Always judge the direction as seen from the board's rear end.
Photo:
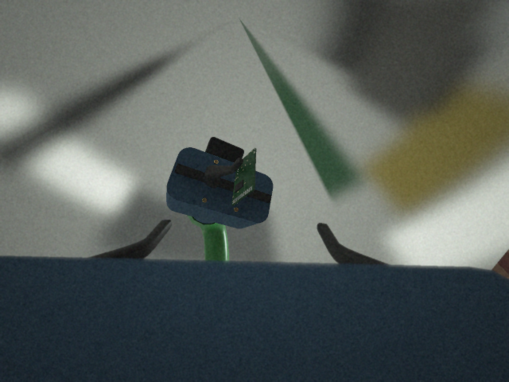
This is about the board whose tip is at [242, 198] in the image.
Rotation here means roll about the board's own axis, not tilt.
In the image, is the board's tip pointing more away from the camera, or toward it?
toward
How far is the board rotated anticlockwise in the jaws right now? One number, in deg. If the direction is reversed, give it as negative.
+16
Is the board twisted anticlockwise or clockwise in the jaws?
anticlockwise
